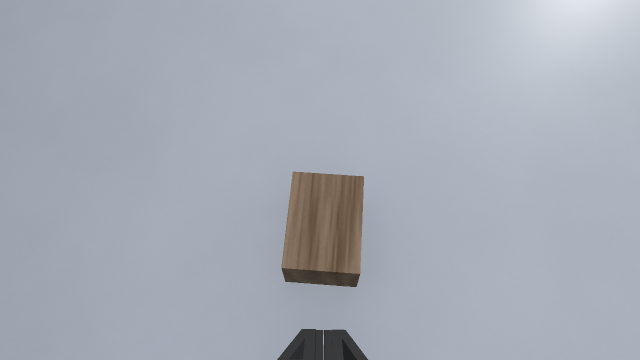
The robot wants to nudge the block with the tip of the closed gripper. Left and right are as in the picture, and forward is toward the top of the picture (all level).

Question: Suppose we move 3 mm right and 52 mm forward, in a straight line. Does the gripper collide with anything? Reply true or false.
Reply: true
